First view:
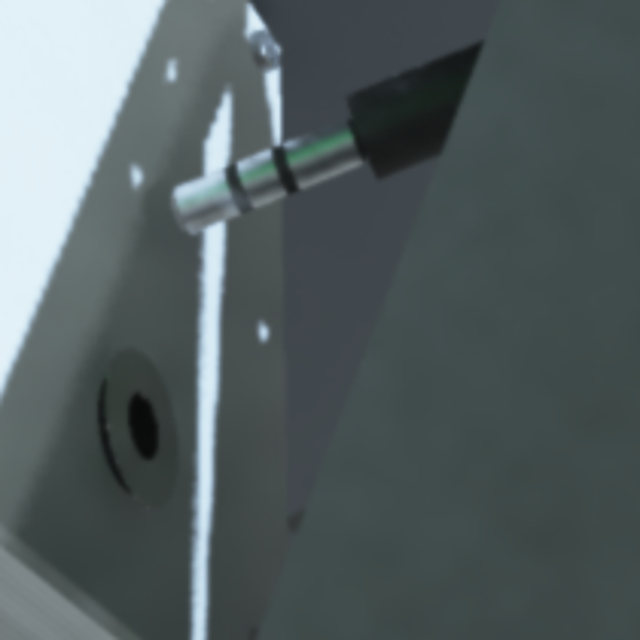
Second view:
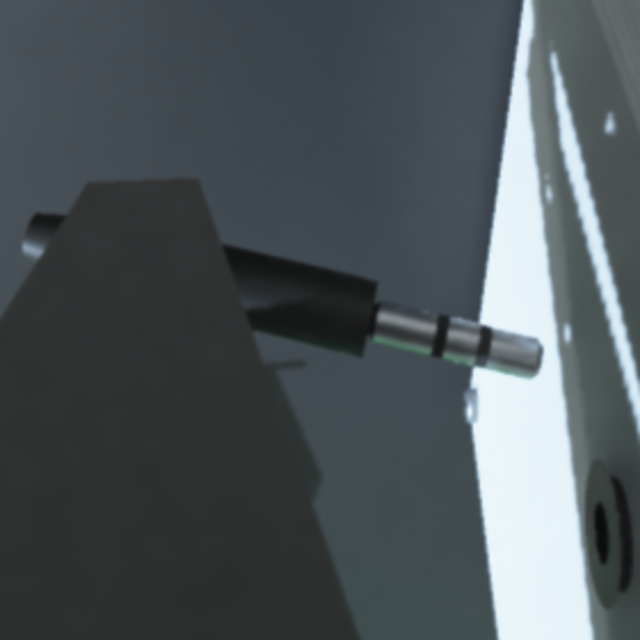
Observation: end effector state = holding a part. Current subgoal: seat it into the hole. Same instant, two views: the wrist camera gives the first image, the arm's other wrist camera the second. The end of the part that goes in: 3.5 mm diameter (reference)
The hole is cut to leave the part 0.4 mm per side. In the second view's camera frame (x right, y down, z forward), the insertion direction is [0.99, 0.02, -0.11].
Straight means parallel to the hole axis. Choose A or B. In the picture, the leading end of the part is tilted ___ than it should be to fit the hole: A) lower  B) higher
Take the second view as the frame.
A
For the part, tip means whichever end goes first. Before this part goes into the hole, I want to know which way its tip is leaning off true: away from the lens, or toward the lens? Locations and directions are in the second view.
Toward the lens
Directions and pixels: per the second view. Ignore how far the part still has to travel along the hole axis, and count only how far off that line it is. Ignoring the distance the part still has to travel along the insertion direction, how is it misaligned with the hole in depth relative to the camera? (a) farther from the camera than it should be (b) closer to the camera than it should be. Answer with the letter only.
a
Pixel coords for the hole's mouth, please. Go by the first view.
(142, 426)
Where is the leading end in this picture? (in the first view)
(177, 213)
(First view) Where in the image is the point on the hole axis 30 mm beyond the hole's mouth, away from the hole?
(591, 282)
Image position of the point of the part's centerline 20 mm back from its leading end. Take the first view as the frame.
(439, 106)
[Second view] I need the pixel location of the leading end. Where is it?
(540, 360)
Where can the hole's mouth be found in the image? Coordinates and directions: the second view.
(602, 532)
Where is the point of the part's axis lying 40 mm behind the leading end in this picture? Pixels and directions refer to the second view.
(80, 248)
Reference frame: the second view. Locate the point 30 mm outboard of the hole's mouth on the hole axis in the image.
(176, 507)
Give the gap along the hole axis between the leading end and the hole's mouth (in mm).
1.8 mm
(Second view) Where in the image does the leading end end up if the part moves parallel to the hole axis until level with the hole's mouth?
(563, 361)
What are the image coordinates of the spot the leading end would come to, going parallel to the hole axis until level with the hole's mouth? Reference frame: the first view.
(153, 221)
